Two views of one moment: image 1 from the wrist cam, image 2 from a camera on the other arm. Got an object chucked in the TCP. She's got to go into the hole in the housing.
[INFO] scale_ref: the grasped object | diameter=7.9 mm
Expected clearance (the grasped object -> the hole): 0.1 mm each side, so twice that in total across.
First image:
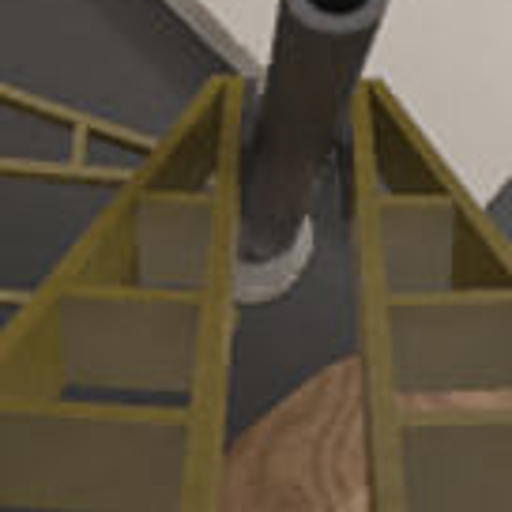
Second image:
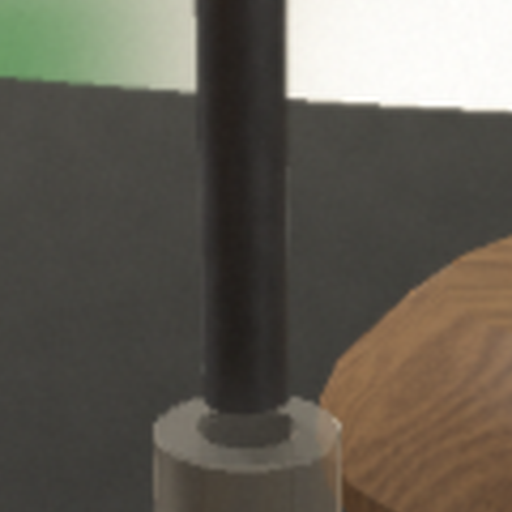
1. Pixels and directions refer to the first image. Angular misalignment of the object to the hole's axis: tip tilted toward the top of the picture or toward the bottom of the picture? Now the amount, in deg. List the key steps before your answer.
Tip at (269, 232)
50 mm back along its center line: (288, 163)
If it were straight, that would be at (296, 167)
The difference has a component of 3.5 px toward the top of the picture
At about 8.52 px/mm, that's 3.5 / 8.52 = 0.4 mm
Its back end leans asin(0.4 / 50) = 0° that way
Answer: 0°

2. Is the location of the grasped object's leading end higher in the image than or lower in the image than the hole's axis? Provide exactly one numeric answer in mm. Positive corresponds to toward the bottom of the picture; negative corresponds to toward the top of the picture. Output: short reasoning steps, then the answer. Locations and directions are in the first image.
Tip at (269, 232), hole at (252, 235)
Gap along the axis ≈ 2.0 mm
Pushed straight in, it lands at (268, 234)
Its miss has a component of 0.6 px toward the top of the picture
Scale that way ≈ 6.59 px/mm
Offset = 0.6 / 6.59 = 0.1 mm
Answer: -0.1

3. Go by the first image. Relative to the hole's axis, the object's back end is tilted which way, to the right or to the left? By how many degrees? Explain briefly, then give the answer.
Tip at (269, 232)
50 mm back along its center line: (288, 163)
If it were straight, that would be at (296, 167)
The difference has a component of 7.6 px to the left
At about 9.09 px/mm, that's 7.6 / 9.09 = 0.8 mm
Its back end leans asin(0.8 / 50) = 1° that way, so its tip points to the right
Answer: Left, 1°
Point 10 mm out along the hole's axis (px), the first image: (256, 224)
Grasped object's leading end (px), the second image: (246, 396)
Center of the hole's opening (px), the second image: (247, 427)
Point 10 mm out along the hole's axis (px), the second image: (247, 325)
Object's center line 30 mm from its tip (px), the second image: (242, 79)
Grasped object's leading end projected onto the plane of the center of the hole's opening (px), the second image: (246, 416)
